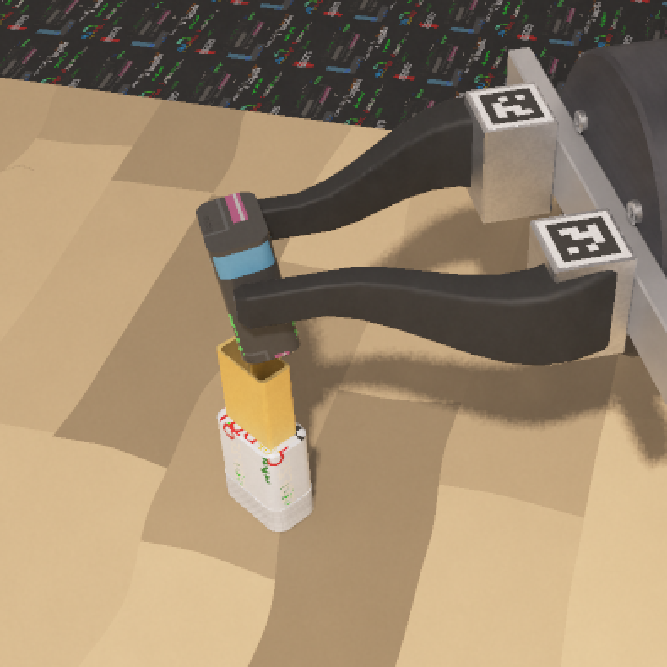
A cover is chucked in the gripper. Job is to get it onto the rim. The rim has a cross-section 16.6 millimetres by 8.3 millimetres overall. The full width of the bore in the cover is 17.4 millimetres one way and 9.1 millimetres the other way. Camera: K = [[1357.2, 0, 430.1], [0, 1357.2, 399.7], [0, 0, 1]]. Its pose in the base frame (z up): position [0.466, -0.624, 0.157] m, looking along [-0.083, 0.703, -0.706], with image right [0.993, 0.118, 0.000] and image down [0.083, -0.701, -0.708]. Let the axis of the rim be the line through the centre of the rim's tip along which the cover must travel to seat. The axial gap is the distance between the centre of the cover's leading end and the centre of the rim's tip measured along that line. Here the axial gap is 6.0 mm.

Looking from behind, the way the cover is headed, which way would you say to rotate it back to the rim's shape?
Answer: Counterclockwise.
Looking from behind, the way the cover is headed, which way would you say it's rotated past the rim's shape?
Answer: Clockwise.
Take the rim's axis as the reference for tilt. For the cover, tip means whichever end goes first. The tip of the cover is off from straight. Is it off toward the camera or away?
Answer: toward
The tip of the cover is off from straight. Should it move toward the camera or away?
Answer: away
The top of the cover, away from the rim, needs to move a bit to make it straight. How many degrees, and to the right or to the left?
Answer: 8° to the right
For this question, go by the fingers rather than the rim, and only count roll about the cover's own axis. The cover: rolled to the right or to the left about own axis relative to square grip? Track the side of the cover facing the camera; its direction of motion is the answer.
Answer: Right
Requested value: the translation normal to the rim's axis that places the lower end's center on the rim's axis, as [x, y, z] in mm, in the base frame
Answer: [-3.0, -1.8, 0.0]
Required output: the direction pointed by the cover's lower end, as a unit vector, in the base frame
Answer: [0.17, -0.06, -0.98]
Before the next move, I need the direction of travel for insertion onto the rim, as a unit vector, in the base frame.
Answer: [0.00, 0.00, -1.00]
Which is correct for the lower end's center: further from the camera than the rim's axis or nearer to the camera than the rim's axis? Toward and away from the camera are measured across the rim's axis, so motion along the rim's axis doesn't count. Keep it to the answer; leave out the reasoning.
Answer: Further
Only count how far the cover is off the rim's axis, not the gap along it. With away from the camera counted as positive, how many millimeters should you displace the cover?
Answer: -0.9 mm
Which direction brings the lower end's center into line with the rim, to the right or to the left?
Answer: Left
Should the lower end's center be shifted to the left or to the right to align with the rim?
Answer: Left
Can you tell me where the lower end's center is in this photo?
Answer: (265, 332)
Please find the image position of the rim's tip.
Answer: (252, 357)
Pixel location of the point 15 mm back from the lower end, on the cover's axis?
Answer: (248, 276)
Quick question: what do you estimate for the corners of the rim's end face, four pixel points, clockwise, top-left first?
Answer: (214, 347), (243, 330), (291, 366), (262, 385)
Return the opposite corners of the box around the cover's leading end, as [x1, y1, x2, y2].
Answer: [231, 302, 300, 364]
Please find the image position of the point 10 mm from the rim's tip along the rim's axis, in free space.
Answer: (248, 323)
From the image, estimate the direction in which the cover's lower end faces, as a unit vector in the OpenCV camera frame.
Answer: [0.16, 0.75, 0.64]
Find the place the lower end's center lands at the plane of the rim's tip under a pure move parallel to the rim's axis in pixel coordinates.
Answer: (267, 352)
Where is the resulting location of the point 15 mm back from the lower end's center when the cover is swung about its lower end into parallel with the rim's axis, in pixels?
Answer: (259, 279)
